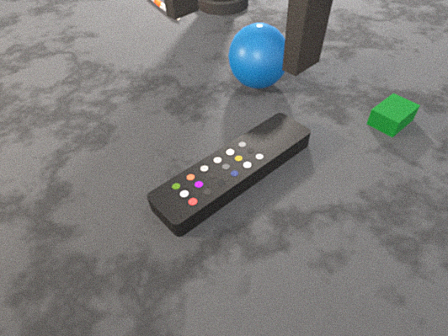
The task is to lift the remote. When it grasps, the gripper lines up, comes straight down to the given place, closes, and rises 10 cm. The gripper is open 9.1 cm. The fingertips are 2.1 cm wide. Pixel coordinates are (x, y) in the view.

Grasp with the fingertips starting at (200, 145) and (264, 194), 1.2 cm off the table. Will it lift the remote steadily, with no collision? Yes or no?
Yes
